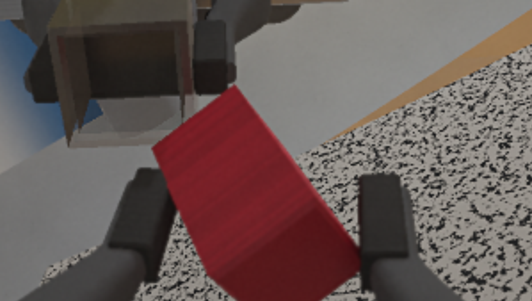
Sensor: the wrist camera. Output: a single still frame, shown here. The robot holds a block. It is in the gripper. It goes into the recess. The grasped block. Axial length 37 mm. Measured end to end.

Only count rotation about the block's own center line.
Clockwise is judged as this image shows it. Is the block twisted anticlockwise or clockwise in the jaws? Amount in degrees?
30 deg anticlockwise

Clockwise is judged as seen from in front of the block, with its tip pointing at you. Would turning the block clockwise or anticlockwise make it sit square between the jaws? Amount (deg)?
30 deg anticlockwise

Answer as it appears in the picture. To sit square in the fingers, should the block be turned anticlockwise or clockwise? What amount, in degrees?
30 deg clockwise

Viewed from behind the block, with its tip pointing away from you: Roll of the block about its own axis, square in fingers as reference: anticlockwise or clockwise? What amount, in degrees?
30 deg anticlockwise

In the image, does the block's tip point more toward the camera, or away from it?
away
